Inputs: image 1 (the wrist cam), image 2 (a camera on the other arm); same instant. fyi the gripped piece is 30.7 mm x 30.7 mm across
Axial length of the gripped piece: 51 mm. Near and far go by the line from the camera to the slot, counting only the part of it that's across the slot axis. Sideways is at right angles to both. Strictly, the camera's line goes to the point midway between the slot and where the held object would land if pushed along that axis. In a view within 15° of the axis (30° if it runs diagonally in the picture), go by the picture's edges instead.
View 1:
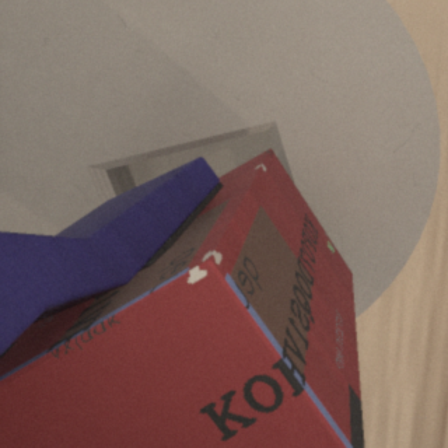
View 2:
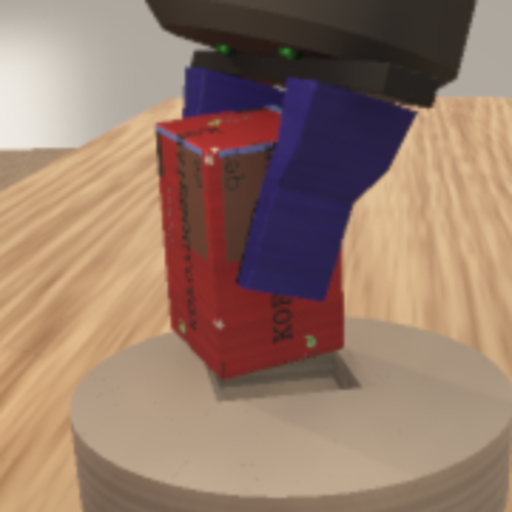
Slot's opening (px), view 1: (212, 224)
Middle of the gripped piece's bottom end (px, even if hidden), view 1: (244, 252)
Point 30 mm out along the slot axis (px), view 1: (166, 314)
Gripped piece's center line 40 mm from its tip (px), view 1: (188, 386)
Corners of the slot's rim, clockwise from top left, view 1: (101, 173), (268, 132), (311, 269), (158, 312)
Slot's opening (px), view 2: (282, 364)
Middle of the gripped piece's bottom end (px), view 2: (255, 339)
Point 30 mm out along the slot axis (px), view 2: (279, 240)
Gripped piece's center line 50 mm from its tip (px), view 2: (245, 131)
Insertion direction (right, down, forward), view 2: [0.01, 0.95, 0.32]
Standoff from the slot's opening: 4.8 mm
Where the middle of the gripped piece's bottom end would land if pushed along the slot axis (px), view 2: (255, 358)
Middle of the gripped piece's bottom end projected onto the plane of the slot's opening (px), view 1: (248, 240)
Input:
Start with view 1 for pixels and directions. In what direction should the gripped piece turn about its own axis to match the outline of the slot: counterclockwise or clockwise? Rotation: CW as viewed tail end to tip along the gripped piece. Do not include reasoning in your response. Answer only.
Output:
Clockwise
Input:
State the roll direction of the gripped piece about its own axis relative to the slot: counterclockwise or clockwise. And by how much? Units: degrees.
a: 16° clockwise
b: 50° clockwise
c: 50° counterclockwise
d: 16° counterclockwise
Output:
d
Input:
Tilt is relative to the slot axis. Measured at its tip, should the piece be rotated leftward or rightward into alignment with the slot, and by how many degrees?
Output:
Leftward, 2°
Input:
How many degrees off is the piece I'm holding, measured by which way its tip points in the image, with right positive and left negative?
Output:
2°
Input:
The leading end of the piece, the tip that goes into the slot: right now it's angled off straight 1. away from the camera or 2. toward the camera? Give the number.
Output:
1
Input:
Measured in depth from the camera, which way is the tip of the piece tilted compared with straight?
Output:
Away from the camera
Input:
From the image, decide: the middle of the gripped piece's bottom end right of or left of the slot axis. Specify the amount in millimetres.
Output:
Right, 7.6 mm
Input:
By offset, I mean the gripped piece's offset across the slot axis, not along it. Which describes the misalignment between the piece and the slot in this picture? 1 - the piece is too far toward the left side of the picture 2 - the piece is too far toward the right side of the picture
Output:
2
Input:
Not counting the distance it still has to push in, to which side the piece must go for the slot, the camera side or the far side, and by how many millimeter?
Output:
To the camera side, 1.1 mm.
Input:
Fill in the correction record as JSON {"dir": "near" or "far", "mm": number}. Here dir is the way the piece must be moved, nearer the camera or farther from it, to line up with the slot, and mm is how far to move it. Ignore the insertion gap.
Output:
{"dir": "near", "mm": 1.1}
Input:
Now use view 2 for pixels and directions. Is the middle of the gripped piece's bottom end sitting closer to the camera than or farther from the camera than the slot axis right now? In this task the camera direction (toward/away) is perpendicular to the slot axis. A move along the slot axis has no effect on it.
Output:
Farther
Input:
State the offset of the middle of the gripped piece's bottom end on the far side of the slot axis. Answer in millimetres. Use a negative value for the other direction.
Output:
4.6
